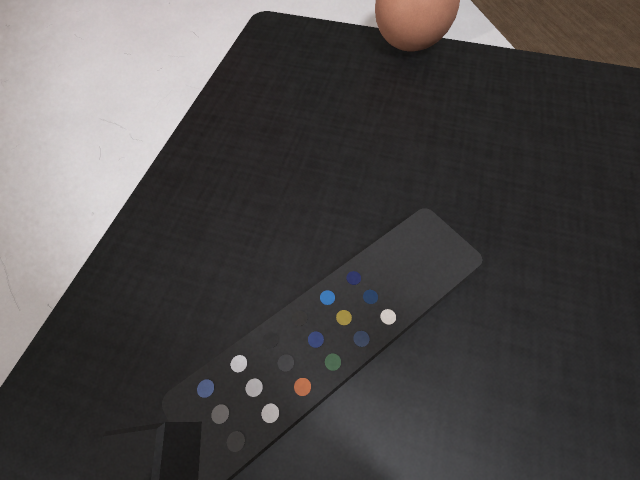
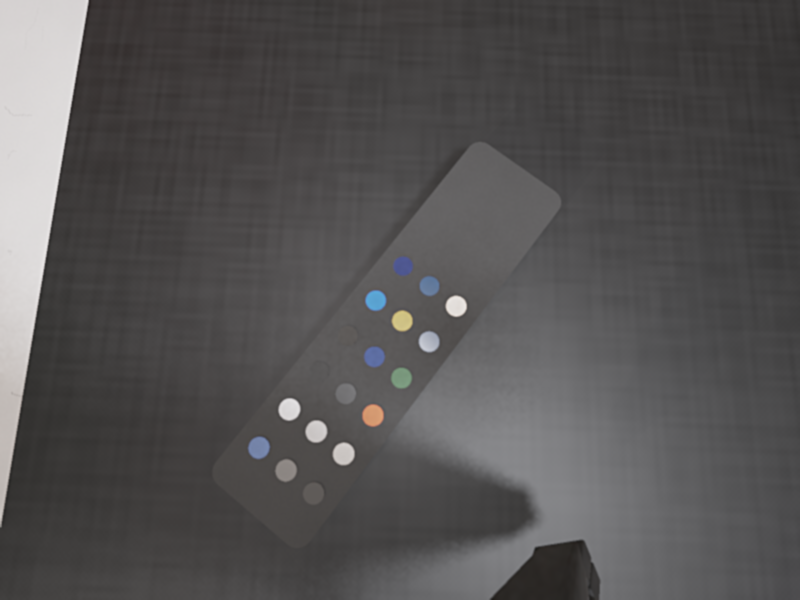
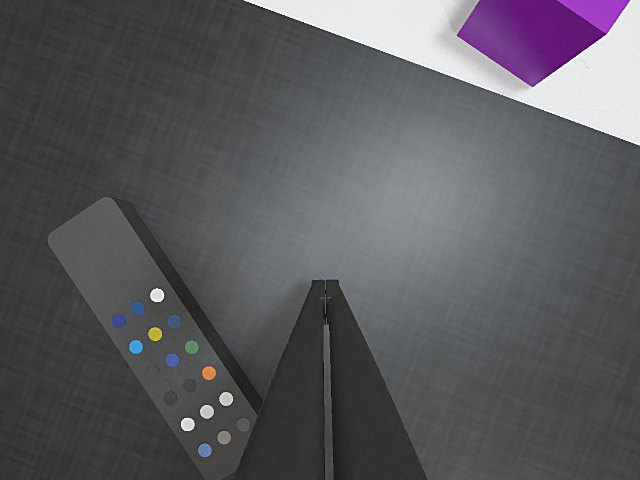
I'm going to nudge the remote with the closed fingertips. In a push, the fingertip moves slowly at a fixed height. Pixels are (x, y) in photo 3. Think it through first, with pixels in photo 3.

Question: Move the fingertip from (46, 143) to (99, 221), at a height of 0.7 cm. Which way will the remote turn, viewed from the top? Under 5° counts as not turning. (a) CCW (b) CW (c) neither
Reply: Center of mass: (166, 335)
Looking along the push, its line passes 0.3 cm left of the center of mass.
That leaves almost no lever to turn it.
Answer: c
